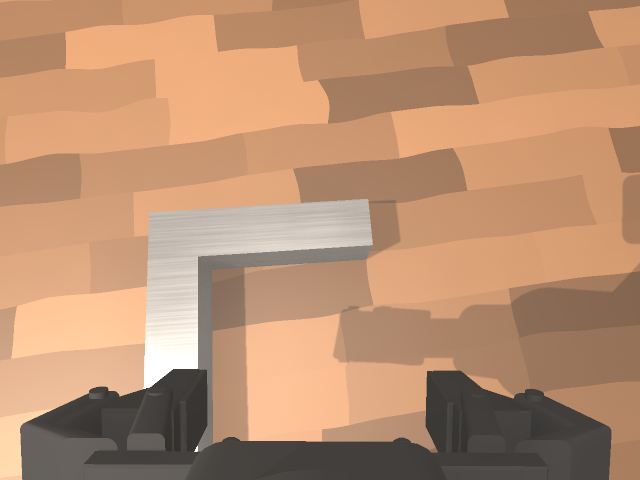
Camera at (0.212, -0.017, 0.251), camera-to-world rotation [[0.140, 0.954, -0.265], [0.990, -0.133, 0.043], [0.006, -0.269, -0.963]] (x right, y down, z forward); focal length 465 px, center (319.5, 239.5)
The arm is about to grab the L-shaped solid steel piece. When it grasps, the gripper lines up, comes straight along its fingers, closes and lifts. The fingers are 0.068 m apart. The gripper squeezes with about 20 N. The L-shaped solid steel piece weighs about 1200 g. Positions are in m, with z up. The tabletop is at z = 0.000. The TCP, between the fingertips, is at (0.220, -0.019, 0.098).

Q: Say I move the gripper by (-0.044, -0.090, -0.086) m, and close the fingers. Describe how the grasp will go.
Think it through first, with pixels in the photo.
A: Open fingertips: (61, 323) and (195, 324)
Their height above the table: 0.011 m
Way in: a finger hits the L-shaped solid steel piece at (197, 357).
Answer: A finger hits the L-shaped solid steel piece on the way in.
